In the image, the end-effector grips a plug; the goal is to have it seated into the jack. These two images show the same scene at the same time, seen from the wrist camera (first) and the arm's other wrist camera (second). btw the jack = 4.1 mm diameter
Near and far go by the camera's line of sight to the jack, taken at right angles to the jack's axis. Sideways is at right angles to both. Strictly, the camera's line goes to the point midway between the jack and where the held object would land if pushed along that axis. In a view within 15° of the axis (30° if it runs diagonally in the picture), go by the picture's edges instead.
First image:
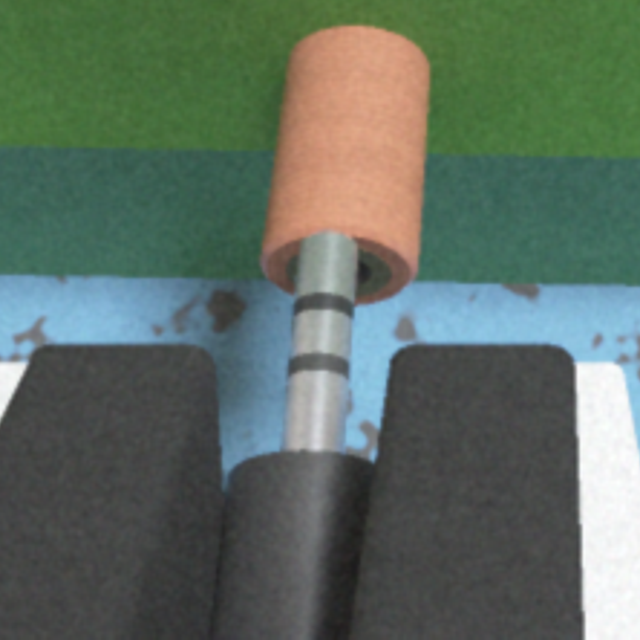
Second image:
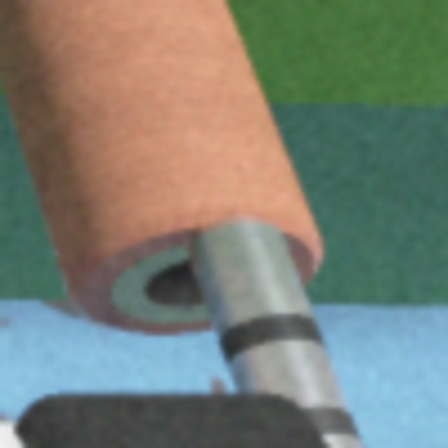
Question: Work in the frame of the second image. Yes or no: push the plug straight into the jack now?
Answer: No. Tilt the plug's rear end 3 degrees toward the viewer, pivoting on its tip. Move the plug 0.0018 m to the left and 0.0039 m away from the viewer. Then push it straight in.
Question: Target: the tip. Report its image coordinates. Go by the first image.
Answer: (329, 239)
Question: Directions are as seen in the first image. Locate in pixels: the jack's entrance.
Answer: (338, 271)
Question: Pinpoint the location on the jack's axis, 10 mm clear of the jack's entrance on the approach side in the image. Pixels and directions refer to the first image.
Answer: (322, 433)
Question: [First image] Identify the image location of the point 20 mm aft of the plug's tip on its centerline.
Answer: (300, 602)
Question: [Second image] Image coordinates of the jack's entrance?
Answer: (196, 281)
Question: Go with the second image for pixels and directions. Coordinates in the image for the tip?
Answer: (229, 230)
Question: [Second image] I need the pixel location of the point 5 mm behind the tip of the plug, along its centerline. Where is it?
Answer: (275, 355)
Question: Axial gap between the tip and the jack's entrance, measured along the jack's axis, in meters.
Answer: 0.0002 m
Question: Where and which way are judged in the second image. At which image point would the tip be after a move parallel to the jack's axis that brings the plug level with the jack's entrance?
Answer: (227, 226)
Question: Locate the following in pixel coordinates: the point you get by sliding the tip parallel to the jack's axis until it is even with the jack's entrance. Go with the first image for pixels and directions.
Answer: (329, 235)
